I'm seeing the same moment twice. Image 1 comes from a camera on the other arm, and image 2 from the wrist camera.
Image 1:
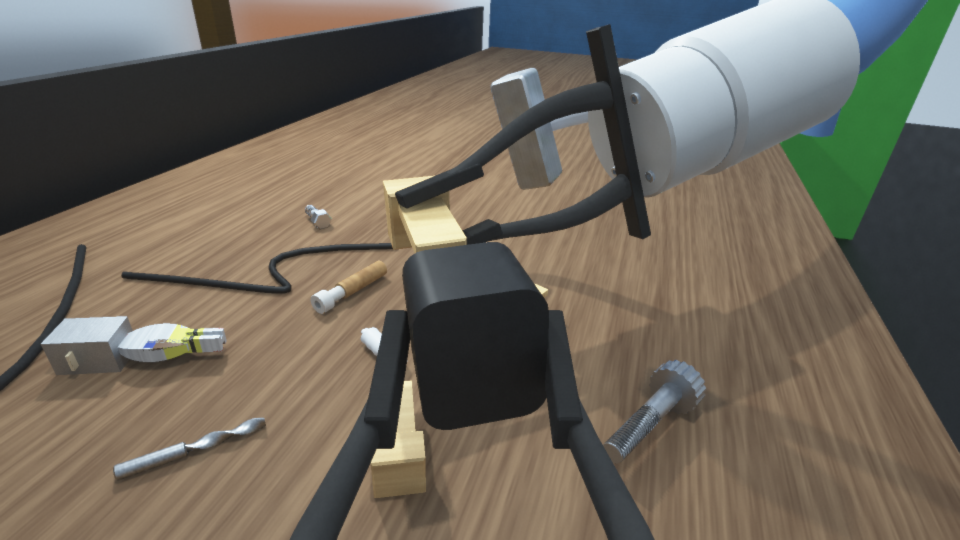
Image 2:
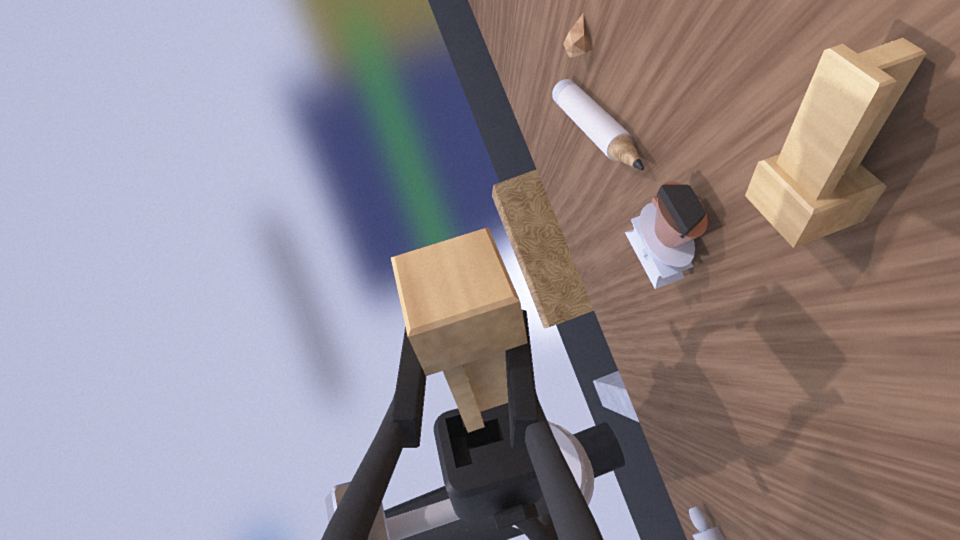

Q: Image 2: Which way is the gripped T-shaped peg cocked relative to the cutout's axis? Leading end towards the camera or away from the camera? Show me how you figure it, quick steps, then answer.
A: If it were straight, the gripped T-shaped peg would be seen about 26° from end-on
It's seen about 29° from end-on
Its tail end leans 29 - 26 = 3° away from the camera, so its leading end points towards the camera
Final answer: Towards
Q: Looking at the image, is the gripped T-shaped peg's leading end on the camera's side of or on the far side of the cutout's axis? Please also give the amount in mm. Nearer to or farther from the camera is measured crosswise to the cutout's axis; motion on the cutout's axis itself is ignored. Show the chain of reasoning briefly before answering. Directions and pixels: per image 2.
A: Image 2: leading end at x=488, y=398, cutout at x=475, y=435
Image 1: leading end at x=442, y=264, cutout at x=449, y=290
Let g be the gap along the axis, d the offset away from image 2's camera, and s the offset to the right in image 2
s ≈ 6.0 mm
In image 2 it looks 10.0 mm out along the axis: 0.38 g + 0.93 d - 0.04 s = 10.0
In image 1 it looks 9.2 mm out along the axis: 0.47 g + 0.1 d - 0.88 s = 9.2
Solving: g = 31.2 mm, d = -1.7 mm
Final answer: Camera's side, 1.7 mm
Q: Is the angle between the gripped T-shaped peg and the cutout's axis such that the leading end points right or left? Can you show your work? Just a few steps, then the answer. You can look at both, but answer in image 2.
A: Leading end at x=488, y=398
50 mm back along its center line: x=456, y=294
If it were straight, that would be at x=478, y=301
The difference has a component of 20.4 px left
At about 4.33 px/mm, that's 20.4 / 4.33 = 4.7 mm
Its tail end leans asin(4.7 / 50) = 5° that way, so its leading end points right
Final answer: Right
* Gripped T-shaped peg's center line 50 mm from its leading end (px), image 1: x=416, y=210
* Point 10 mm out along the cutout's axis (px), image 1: x=444, y=276
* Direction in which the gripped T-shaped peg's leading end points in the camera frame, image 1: [0.28, 0.47, -0.83]
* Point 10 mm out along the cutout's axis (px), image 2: x=473, y=424
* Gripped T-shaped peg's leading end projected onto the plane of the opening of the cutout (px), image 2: x=493, y=437
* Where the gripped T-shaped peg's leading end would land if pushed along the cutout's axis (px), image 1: x=458, y=307
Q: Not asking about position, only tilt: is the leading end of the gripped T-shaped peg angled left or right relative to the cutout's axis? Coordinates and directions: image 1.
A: Right
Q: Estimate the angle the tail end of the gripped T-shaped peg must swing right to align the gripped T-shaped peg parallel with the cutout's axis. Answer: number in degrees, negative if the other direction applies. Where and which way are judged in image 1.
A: 3
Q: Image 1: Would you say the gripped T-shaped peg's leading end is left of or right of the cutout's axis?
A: Right
